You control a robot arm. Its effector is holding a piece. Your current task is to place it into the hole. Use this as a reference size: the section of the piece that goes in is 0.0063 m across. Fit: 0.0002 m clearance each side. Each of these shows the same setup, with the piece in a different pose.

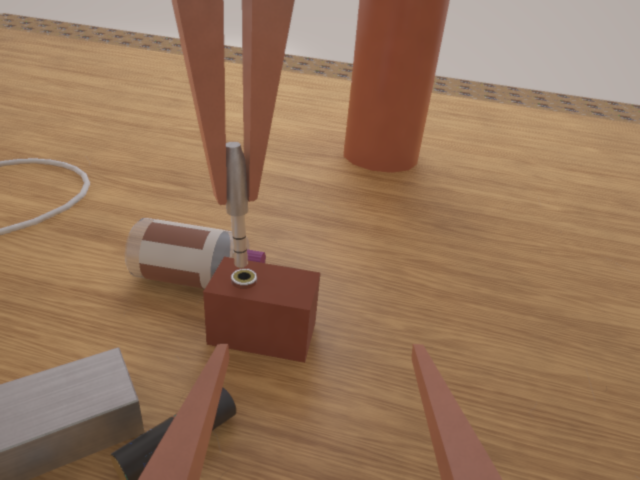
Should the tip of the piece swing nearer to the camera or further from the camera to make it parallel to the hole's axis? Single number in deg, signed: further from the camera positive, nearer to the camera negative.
+1
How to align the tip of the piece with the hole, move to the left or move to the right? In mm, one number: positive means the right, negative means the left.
+1
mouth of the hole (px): (244, 276)
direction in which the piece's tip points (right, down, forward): [-0.03, 0.84, 0.54]
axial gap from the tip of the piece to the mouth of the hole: 7 mm

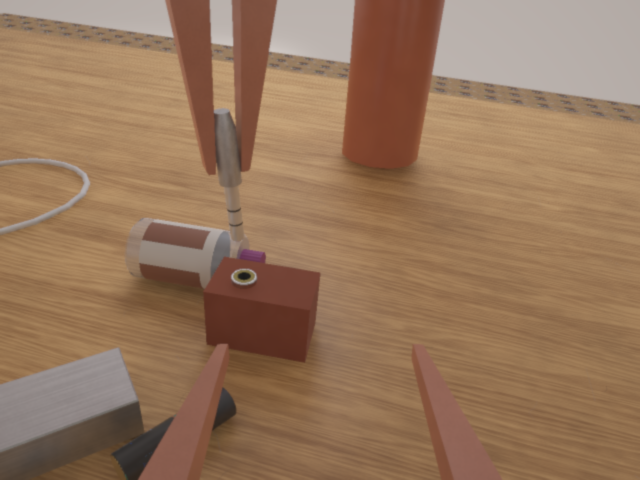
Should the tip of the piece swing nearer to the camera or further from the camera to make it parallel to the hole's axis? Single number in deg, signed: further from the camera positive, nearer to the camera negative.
-1
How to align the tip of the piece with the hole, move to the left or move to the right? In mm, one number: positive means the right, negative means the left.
+3
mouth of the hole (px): (244, 276)
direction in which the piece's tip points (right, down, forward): [0.01, 0.82, 0.58]
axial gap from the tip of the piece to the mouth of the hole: 22 mm
